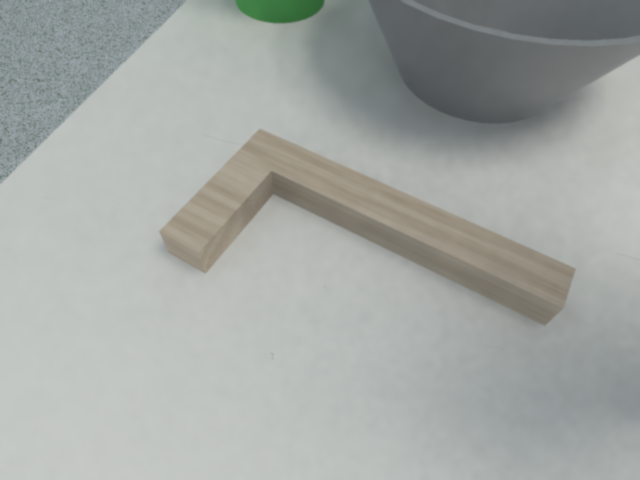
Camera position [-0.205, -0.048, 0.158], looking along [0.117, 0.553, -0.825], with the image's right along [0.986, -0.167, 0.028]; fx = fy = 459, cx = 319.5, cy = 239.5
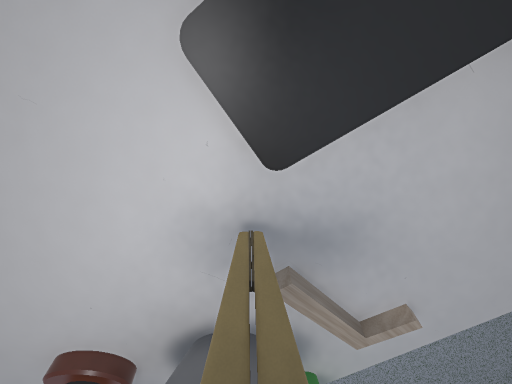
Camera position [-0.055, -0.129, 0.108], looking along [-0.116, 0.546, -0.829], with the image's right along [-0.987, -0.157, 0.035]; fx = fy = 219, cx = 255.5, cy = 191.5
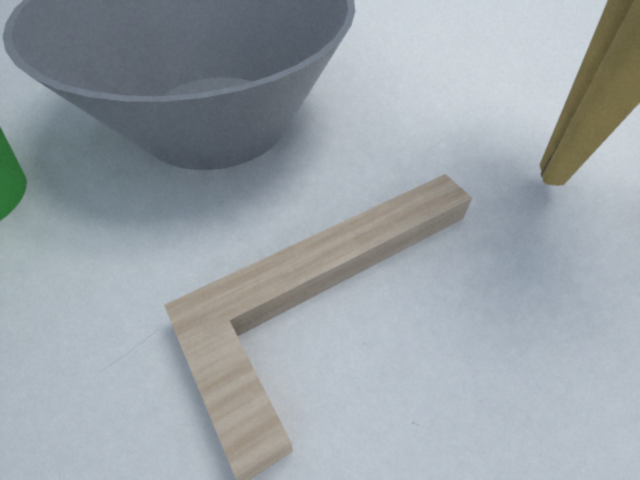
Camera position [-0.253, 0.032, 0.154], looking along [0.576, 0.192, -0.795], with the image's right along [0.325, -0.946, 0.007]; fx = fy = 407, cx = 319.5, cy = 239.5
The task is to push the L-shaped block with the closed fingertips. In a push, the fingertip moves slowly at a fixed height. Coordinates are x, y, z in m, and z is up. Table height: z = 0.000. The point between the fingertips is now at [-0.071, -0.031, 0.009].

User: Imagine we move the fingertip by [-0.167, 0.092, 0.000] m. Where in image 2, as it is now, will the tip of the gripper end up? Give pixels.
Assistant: [411, 320]

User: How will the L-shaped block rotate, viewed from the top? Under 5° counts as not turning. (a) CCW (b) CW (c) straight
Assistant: b
